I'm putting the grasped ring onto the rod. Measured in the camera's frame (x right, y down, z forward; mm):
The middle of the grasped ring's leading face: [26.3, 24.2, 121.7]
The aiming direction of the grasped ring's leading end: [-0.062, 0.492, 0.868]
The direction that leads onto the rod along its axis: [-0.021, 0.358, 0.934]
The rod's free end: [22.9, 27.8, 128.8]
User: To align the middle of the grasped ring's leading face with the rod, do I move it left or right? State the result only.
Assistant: left

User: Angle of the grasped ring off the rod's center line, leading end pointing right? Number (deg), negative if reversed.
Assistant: -2.4

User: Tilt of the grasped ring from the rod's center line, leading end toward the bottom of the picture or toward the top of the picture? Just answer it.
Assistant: down

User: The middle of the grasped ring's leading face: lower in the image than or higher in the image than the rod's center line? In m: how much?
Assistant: higher, 0.0008 m
